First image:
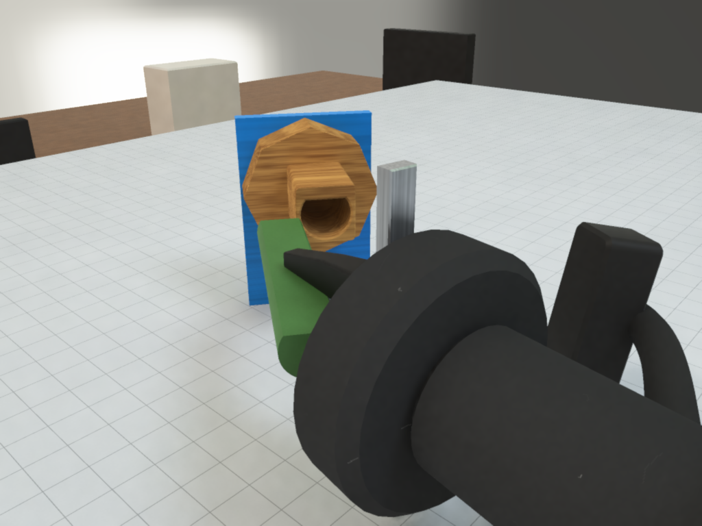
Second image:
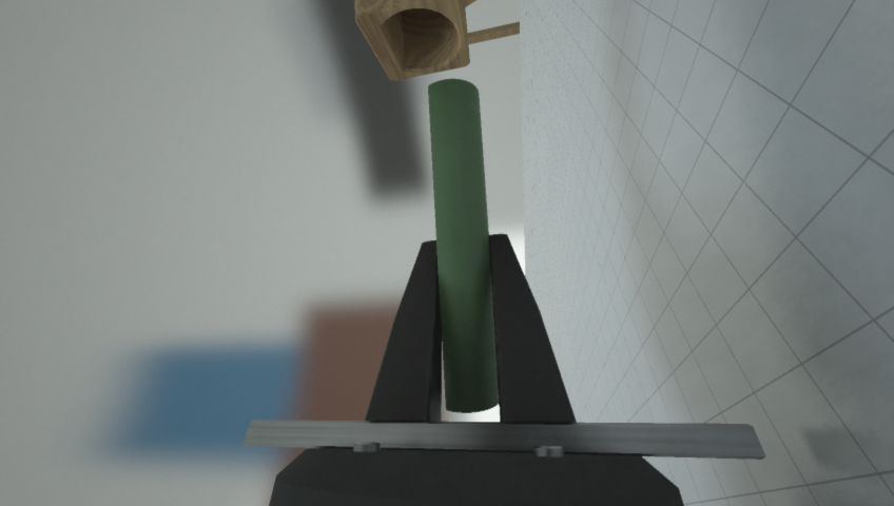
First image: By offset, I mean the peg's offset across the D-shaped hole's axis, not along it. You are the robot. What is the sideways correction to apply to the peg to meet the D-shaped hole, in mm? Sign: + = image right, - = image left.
+21.7 mm
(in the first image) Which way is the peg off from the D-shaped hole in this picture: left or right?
left
